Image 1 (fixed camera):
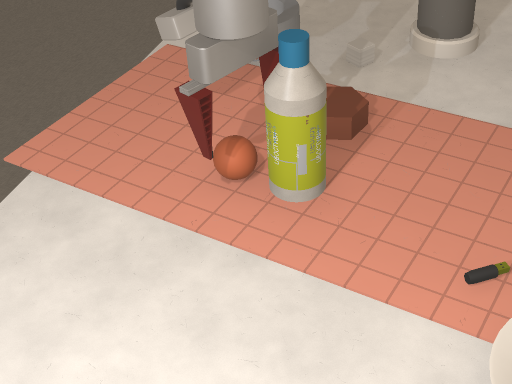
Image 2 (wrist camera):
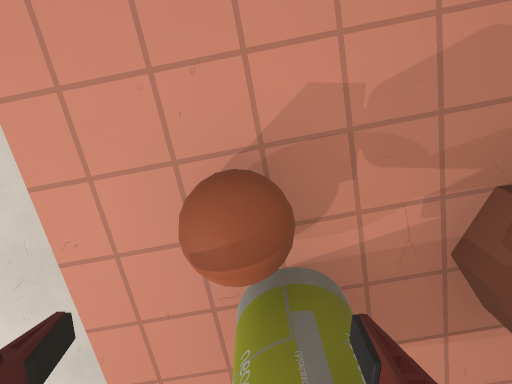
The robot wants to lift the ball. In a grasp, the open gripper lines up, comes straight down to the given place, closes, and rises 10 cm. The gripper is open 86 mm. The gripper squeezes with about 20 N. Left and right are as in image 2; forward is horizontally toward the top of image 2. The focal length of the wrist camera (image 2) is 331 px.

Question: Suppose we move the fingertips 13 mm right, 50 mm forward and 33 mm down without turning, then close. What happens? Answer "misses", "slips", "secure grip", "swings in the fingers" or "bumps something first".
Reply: misses

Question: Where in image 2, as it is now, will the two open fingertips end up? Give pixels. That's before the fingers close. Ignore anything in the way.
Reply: (136, 146) and (372, 150)

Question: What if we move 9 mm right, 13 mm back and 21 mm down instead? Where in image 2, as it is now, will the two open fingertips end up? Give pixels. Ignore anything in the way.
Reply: (132, 317) and (355, 319)
